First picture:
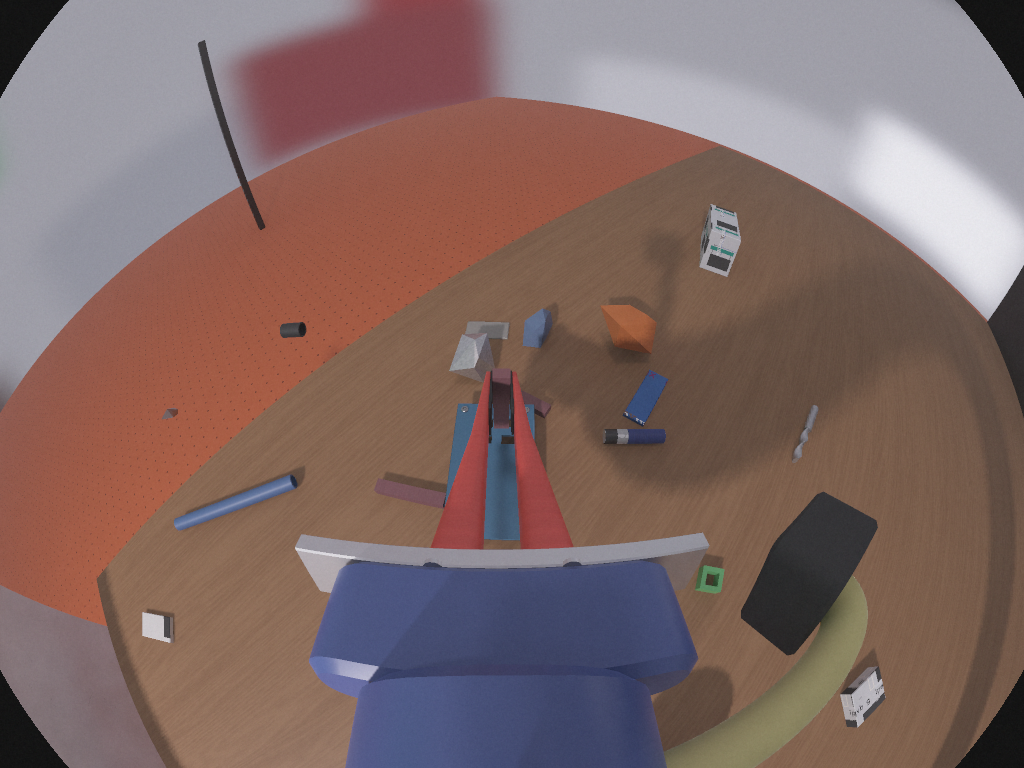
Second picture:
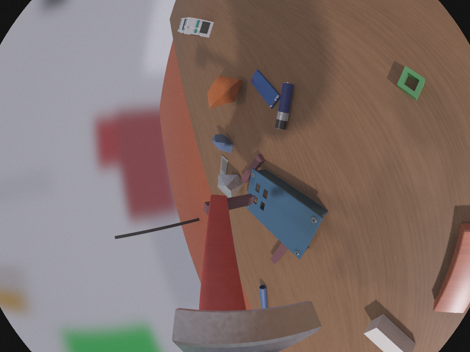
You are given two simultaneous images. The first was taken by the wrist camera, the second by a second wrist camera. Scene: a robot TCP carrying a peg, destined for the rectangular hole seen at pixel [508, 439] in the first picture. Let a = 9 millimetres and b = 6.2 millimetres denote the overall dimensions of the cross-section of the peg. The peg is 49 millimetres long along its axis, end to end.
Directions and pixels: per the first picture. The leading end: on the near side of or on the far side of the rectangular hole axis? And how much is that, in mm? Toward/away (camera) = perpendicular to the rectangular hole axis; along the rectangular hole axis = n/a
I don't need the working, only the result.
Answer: Far side, 3.1 mm
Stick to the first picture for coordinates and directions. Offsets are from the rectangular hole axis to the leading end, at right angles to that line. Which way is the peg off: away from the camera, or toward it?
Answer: away
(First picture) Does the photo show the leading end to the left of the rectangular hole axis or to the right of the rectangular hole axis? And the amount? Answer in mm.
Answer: Left, 3.6 mm
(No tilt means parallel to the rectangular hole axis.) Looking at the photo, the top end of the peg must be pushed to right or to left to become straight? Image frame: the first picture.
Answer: left
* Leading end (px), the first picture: (501, 424)
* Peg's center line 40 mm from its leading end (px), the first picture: (501, 383)
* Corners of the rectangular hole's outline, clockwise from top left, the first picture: (501, 435), (516, 435), (515, 444), (501, 443)
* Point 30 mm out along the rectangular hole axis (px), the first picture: (506, 414)
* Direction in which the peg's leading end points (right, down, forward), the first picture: [-0.02, 0.61, 0.79]
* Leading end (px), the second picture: (251, 198)
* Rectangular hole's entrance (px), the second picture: (265, 193)
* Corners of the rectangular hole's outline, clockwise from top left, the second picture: (264, 188), (268, 191), (266, 199), (262, 196)
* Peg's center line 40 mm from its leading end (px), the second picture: (214, 206)
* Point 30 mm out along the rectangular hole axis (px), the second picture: (240, 200)
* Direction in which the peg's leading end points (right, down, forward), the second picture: [0.85, -0.10, 0.52]
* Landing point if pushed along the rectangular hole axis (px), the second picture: (262, 195)
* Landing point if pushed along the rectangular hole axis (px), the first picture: (502, 435)
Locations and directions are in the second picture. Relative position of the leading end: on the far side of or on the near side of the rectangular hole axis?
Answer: Far side
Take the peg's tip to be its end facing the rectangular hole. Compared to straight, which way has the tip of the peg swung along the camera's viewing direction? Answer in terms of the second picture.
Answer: Away from the camera
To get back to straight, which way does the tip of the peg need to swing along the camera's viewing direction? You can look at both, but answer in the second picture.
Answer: Toward the camera
